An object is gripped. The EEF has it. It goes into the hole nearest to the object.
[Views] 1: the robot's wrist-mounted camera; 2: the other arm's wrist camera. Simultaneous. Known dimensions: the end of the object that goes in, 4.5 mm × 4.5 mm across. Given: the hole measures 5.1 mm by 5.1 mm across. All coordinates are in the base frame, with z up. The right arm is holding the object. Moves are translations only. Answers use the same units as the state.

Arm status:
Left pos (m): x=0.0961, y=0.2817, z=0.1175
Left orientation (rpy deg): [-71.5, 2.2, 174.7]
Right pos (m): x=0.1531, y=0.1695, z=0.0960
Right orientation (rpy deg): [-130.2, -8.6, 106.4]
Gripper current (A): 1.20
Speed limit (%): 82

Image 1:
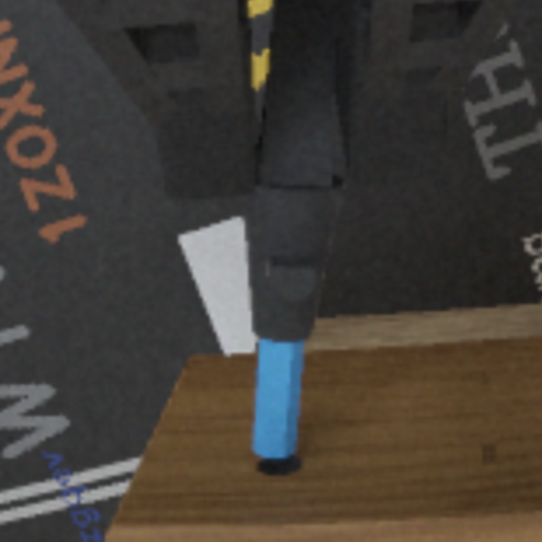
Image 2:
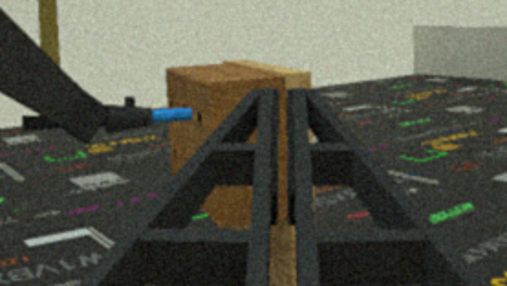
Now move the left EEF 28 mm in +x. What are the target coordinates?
x=0.1241, y=0.2817, z=0.1175
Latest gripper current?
1.20 A
